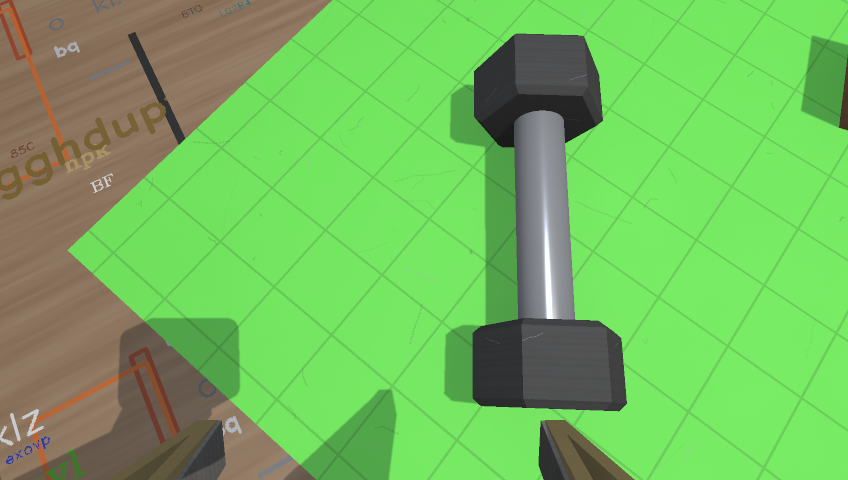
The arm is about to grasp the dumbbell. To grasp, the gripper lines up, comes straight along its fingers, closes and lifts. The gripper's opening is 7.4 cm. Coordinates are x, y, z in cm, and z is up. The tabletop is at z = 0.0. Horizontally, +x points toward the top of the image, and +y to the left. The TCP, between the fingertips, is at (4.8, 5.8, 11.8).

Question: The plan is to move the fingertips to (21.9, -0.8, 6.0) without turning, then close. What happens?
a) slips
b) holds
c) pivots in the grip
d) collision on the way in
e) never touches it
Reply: e

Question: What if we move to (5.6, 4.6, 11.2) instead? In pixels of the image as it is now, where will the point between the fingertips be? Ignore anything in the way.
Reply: (431, 405)

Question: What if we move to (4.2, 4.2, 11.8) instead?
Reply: (447, 468)
